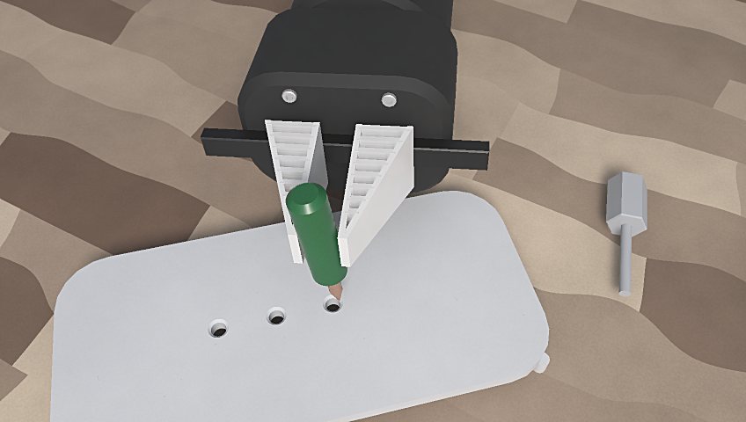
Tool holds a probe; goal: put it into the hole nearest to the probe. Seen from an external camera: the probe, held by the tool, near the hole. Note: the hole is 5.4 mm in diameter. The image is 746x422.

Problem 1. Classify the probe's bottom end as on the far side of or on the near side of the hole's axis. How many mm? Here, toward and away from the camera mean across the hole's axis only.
Near side, 0.9 mm
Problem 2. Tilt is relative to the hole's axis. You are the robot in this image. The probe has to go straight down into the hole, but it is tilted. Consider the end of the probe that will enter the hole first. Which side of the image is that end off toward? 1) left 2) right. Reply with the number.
2
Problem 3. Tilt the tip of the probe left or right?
Left
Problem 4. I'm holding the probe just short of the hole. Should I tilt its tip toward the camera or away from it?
Away from the camera.
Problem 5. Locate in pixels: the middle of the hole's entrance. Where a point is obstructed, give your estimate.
[332, 303]
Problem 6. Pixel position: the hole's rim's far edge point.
[332, 296]
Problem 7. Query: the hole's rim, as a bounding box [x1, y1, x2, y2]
[325, 296, 340, 310]
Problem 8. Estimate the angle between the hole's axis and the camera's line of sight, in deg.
29°
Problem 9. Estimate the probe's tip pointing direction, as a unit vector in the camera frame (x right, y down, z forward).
[0.14, 0.63, 0.77]
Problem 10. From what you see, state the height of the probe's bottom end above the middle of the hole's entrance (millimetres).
3.8 mm
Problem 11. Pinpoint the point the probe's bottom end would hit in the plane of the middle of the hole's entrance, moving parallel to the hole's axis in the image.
[339, 305]
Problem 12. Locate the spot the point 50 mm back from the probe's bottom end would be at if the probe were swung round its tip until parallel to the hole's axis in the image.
[333, 216]
